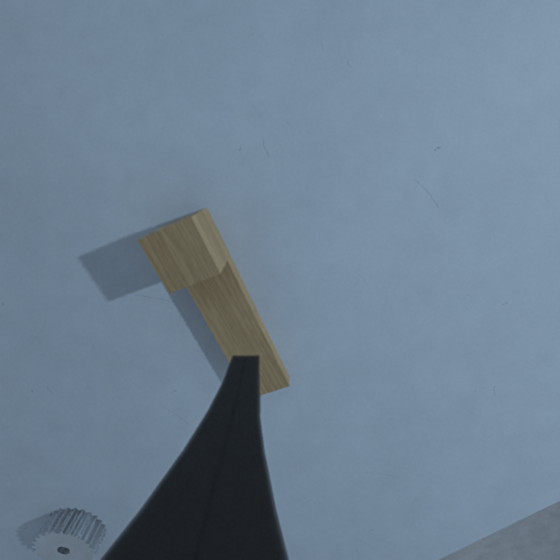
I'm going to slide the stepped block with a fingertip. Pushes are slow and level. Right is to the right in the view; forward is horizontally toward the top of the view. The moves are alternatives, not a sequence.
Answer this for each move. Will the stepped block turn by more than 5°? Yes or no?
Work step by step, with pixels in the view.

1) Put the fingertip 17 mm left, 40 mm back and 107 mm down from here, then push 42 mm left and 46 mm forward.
Center of mass: (217, 294)
Path: (242, 319) to (171, 254)
Looking along the push, its line passes 1 mm right of the center of mass.
That leaves almost no lever to turn it.
Answer: No

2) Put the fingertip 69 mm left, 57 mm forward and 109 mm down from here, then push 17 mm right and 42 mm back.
Center of mass: (217, 294)
Path: (142, 165) to (181, 238)
Looking along the push, its line passes 3 mm right of the center of mass.
That leaves almost no lever to turn it.
Answer: No

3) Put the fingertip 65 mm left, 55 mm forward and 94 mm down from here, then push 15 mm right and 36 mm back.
Center of mass: (217, 294)
Path: (138, 170) to (174, 237)
The line of the push goes through the center of mass.
That leaves almost no lever to turn it.
Answer: No

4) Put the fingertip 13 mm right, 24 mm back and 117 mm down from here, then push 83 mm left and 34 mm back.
Center of mass: (217, 294)
Path: (286, 291) to (173, 332)
Looking along the push, its line passes 18 mm left of the center of mass.
Pushing on the left turns it clockwise.
Answer: Yes

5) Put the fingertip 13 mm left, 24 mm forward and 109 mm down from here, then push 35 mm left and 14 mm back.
Center of mass: (217, 294)
Path: (244, 224) to (188, 247)
Looking along the push, its line passes 36 mm right of the center of mass.
Pushing on the right turns it counterclockwise.
Answer: Yes
